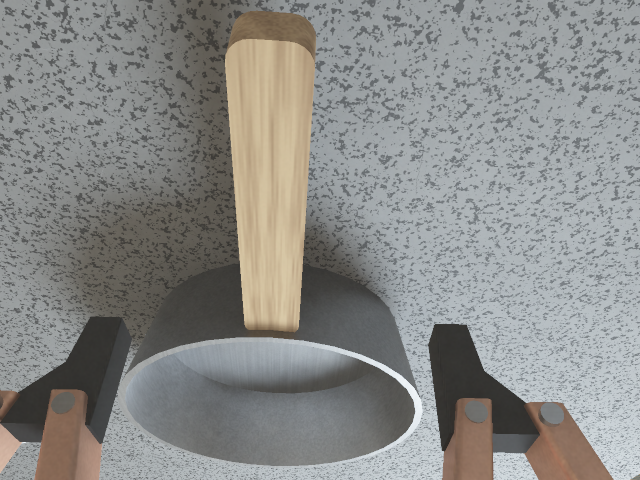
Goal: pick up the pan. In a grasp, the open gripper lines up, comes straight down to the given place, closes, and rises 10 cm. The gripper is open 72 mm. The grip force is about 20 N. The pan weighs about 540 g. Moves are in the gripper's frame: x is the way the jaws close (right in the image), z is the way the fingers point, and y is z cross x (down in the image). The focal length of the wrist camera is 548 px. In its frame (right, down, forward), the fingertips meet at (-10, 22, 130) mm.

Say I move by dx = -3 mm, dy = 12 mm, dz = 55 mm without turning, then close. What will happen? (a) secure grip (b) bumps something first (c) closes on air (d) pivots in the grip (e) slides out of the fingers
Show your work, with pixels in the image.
Open fingertips: (169, 201) and (394, 205)
Their height above the table: 39 mm
Way in: clear.
The fingers overlap it by 4 mm from their tips.
Width at the pads: 22 mm
Once gripped, the pads press on it about 5° from head-on.
Weight: about 540 g
Center of mass: (275, 353), 135 mm horizontally from the middle of where it's gripped
That's more twist than the pads can resist.
Answer: d

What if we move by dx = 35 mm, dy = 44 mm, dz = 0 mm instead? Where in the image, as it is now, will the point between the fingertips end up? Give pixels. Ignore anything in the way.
(402, 413)

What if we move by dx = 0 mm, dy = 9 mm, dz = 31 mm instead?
(287, 256)

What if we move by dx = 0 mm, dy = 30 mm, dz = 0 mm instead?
(284, 389)

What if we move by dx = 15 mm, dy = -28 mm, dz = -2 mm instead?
(347, 267)

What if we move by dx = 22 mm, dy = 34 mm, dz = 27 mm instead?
(358, 317)

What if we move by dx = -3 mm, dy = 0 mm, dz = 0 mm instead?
(267, 331)

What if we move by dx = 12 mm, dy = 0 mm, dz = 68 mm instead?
(331, 149)
